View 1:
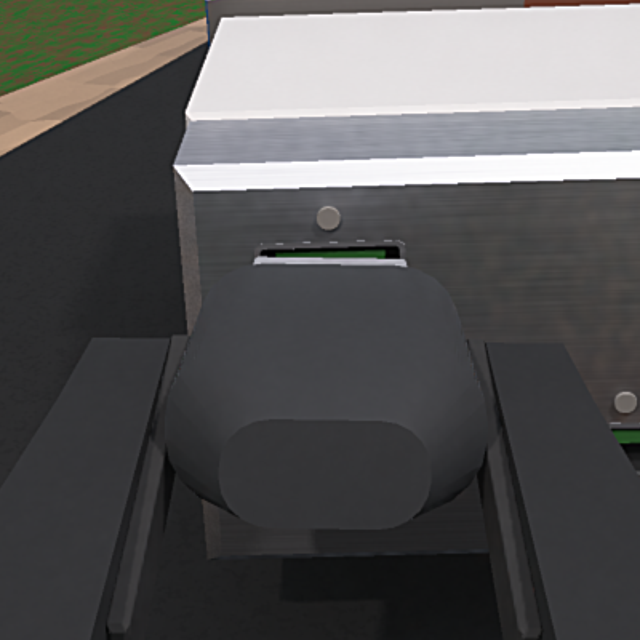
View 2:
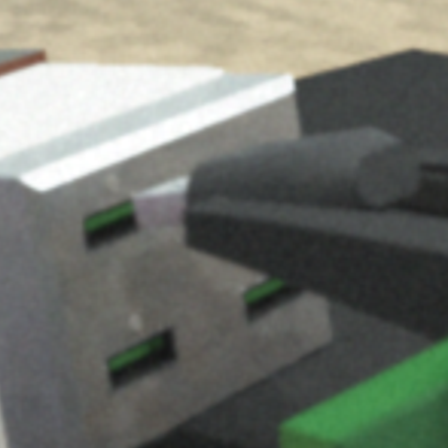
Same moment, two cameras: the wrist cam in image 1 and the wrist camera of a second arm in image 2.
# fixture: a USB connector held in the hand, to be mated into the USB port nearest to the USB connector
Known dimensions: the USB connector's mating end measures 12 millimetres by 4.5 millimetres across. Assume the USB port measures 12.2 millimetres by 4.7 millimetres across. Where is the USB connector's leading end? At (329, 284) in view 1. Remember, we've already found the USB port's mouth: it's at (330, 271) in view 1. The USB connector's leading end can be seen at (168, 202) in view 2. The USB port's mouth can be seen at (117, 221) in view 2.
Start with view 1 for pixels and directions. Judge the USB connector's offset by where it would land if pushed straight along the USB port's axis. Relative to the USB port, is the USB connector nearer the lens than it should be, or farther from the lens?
Nearer
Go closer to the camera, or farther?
Farther.
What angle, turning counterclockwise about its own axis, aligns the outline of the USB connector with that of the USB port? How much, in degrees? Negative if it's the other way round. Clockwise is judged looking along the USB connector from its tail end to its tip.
3
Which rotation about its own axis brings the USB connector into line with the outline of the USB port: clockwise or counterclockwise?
counterclockwise
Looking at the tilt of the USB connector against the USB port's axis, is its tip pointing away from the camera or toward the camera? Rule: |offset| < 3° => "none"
away
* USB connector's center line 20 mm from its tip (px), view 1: (327, 368)
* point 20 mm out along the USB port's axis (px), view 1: (328, 384)
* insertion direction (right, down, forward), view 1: [0.00, -0.38, 0.93]
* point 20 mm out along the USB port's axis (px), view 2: (230, 234)
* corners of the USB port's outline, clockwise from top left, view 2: (80, 218), (147, 190), (153, 224), (87, 253)
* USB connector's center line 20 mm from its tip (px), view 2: (283, 187)
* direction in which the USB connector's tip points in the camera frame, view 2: [-0.67, 0.16, 0.73]
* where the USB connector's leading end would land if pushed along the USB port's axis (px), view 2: (114, 196)
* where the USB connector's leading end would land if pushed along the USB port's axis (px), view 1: (330, 236)
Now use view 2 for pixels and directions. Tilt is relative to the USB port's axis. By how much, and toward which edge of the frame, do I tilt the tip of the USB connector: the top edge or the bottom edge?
9° toward the top edge
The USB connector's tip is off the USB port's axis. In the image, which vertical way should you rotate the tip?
Up
